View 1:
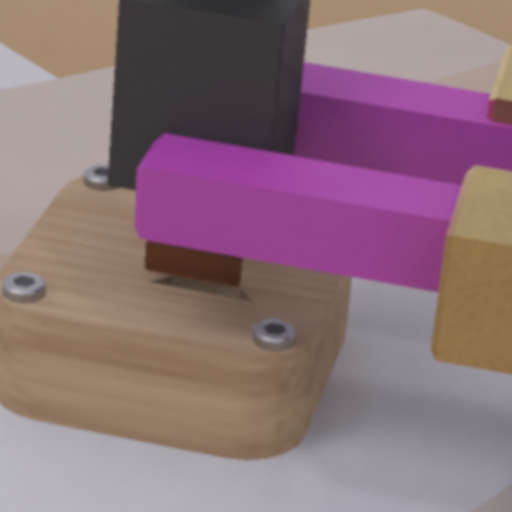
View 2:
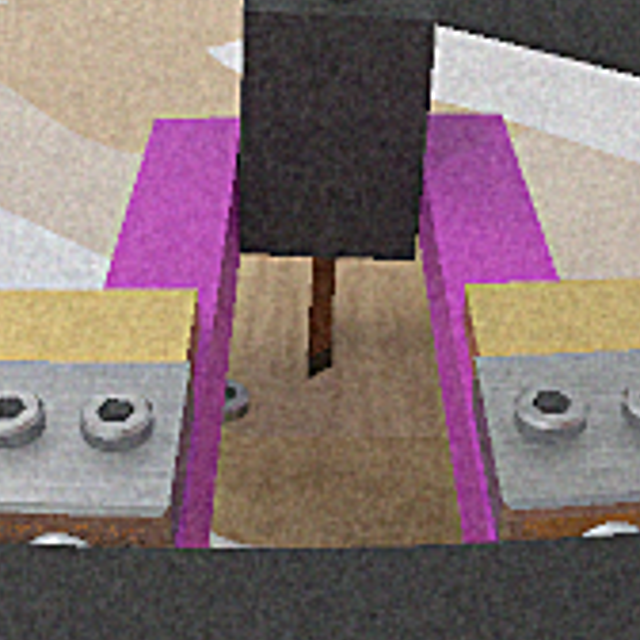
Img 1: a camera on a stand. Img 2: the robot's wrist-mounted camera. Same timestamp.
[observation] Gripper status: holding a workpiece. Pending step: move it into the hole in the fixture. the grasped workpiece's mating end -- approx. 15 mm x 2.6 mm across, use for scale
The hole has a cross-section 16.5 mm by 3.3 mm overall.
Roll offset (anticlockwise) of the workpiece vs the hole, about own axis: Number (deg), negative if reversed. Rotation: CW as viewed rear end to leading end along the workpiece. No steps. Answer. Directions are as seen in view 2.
1

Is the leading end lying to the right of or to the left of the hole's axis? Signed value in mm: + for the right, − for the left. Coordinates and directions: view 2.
0.0

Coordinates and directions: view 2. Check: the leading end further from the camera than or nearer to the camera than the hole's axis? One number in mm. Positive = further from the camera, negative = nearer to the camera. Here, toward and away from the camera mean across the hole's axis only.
1.6
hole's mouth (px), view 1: [203, 286]
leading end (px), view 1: [193, 275]
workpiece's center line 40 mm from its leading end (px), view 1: [214, 28]
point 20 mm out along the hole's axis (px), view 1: [212, 168]
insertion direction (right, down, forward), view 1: [-0.11, 0.88, 0.46]
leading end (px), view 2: [320, 323]
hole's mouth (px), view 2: [320, 341]
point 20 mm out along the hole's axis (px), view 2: [321, 205]
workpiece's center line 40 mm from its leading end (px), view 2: [336, 30]
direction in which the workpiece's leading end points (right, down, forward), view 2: [-0.05, 0.91, 0.41]
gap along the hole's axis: 1.6 mm
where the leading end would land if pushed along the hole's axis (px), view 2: [320, 334]
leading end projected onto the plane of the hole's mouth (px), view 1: [193, 284]
